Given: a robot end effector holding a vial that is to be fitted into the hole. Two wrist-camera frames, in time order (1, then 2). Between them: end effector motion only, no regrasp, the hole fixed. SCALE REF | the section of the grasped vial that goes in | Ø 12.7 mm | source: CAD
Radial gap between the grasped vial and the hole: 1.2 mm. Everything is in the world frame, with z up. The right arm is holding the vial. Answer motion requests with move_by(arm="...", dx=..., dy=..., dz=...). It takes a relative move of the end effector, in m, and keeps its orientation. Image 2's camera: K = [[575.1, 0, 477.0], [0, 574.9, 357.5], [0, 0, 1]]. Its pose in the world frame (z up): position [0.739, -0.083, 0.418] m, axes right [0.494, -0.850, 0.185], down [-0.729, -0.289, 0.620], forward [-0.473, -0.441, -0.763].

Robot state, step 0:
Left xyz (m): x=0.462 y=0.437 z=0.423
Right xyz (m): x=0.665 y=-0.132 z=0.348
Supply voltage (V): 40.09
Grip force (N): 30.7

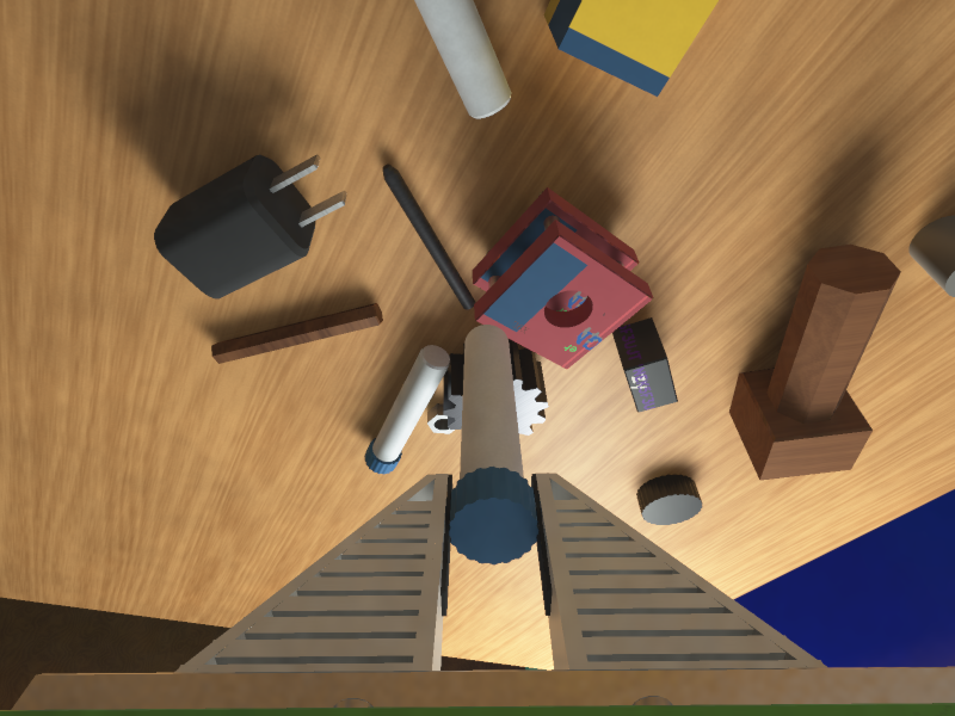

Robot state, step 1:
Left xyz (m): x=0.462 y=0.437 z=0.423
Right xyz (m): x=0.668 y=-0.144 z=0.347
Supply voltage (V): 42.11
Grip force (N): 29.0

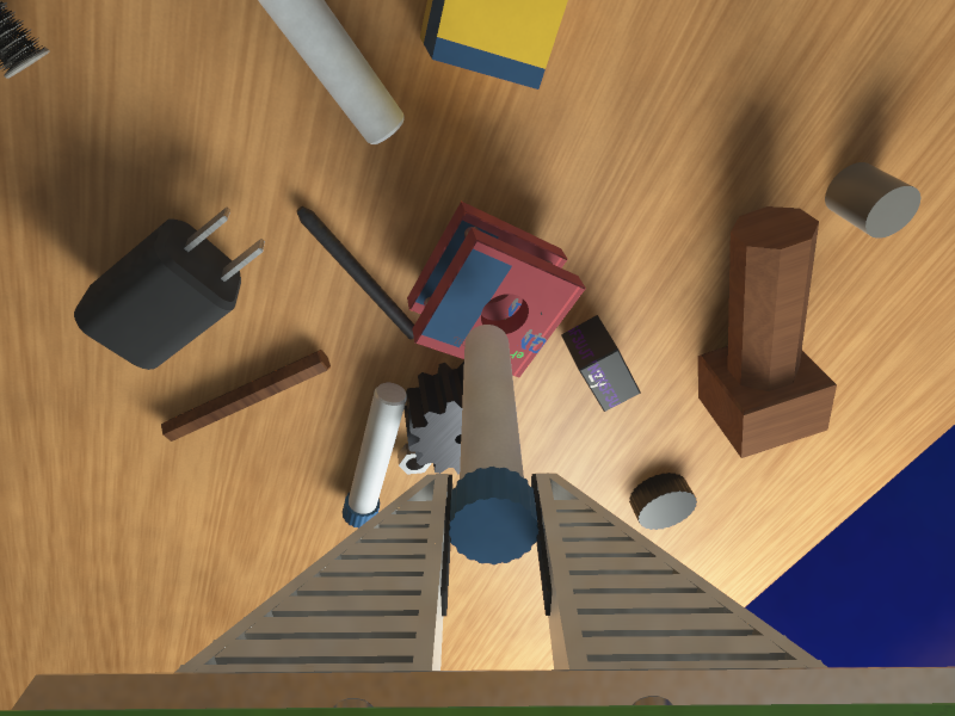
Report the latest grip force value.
29.0 N
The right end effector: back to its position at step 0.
move_by(arm="right", dx=-0.003, dy=0.012, dz=0.001)
